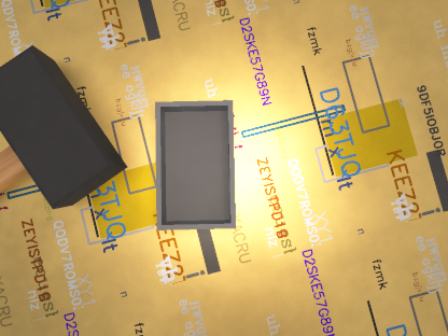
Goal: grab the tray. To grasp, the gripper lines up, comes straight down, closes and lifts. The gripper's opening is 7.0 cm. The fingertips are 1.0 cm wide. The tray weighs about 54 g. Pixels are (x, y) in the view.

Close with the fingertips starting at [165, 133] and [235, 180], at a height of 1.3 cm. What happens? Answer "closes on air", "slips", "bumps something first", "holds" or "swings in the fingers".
bumps something first
